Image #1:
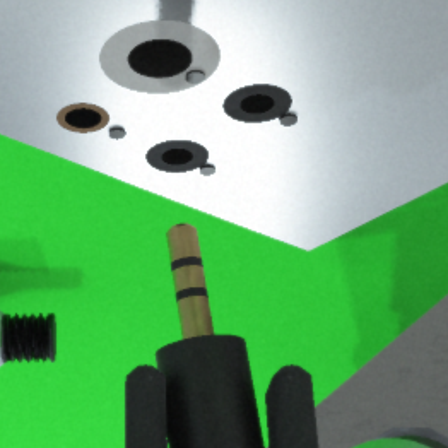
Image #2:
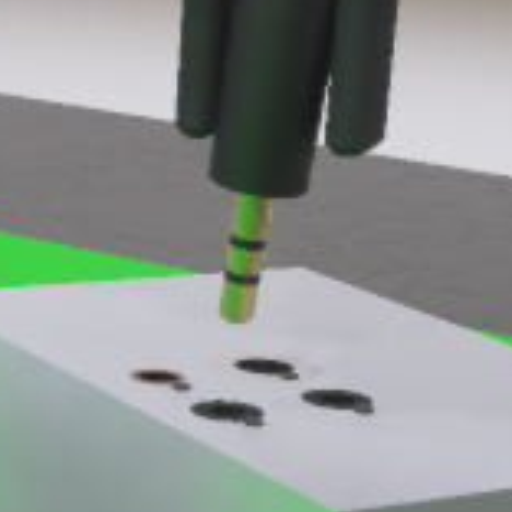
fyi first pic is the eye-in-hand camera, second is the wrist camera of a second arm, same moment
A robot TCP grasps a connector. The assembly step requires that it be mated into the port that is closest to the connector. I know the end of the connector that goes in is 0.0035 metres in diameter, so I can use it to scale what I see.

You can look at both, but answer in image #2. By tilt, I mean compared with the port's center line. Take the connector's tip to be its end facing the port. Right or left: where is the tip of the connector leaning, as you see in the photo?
left
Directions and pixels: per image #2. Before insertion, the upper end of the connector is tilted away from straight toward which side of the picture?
Right
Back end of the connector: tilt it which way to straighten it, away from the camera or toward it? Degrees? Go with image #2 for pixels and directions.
Away from the camera, 8°
